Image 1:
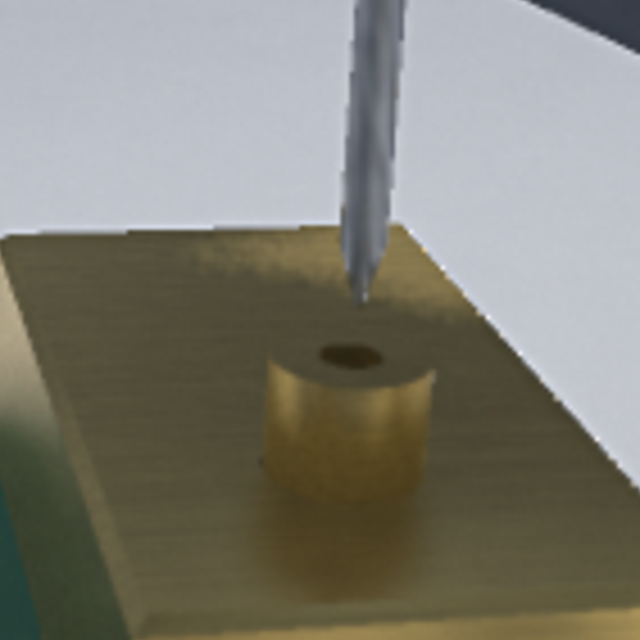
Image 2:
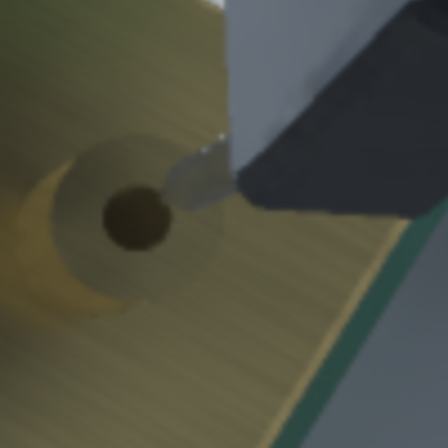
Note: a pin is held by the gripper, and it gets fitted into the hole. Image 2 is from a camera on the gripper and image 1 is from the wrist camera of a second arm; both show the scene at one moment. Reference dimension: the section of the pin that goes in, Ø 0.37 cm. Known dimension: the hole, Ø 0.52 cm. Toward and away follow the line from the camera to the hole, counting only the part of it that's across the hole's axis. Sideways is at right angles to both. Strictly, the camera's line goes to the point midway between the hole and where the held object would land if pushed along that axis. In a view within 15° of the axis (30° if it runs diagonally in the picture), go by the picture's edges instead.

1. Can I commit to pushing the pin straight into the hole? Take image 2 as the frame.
Yes. It's lined up and straight, so push it straight in.

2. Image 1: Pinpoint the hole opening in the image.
[351, 356]

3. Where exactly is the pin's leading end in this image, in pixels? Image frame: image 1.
[358, 308]

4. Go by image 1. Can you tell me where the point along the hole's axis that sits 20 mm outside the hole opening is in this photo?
[368, 117]

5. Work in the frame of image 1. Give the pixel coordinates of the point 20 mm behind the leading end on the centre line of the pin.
[376, 64]

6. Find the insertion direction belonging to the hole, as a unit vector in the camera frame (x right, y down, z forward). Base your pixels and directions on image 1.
[-0.03, 0.95, 0.30]

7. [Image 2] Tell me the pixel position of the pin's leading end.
[162, 199]

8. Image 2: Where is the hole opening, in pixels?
[137, 218]

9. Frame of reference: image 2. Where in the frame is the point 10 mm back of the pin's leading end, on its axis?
[219, 171]

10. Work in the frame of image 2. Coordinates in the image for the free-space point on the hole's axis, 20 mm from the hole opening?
[252, 162]

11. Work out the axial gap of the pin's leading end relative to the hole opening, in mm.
4.4 mm

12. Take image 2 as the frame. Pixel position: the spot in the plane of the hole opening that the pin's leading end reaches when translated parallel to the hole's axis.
[140, 210]

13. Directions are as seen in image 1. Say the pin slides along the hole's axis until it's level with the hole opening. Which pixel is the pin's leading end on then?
[354, 359]
